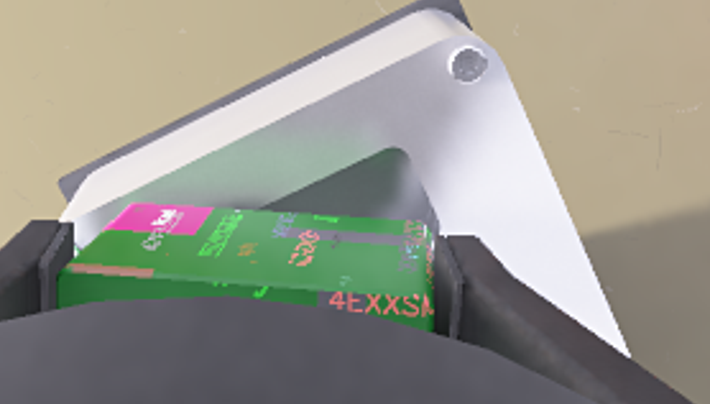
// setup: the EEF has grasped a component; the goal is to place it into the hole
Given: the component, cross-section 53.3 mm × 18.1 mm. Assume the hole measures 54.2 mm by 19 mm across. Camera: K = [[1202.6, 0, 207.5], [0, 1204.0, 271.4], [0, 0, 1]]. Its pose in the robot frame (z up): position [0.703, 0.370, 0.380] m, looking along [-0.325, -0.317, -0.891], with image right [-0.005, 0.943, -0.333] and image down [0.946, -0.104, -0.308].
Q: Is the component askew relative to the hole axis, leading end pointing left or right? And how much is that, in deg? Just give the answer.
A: right, 7°
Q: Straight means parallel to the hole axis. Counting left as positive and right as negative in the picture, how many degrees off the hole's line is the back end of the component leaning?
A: 7°
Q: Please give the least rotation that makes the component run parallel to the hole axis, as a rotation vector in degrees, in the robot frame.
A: [-5, 3, 3]
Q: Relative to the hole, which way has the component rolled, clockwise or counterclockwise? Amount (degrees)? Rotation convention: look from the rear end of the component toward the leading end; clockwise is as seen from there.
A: clockwise, 28°
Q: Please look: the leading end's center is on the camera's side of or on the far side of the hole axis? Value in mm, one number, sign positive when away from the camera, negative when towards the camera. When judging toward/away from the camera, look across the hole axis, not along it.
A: -0.7
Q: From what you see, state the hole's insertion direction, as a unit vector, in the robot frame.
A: [-0.61, -0.22, -0.77]
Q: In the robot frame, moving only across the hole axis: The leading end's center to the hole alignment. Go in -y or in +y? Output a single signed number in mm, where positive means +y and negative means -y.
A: +1.7
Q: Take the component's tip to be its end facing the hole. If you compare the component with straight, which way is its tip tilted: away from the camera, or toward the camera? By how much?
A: Away from the camera, 2 degrees
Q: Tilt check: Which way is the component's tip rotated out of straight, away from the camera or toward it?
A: The tip is rotated 2° away from the camera.
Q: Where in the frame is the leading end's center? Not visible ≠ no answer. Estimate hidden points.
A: [273, 261]
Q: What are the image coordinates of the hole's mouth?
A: [284, 254]
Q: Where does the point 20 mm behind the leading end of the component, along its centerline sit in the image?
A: [257, 295]
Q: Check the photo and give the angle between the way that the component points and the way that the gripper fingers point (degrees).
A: 7°
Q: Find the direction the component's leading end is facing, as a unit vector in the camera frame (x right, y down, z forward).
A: [0.17, -0.27, 0.95]
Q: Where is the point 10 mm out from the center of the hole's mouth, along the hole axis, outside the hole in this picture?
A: [284, 271]
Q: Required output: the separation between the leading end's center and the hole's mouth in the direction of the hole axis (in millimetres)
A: 6.5 mm
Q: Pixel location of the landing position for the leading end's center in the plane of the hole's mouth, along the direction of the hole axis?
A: [273, 250]
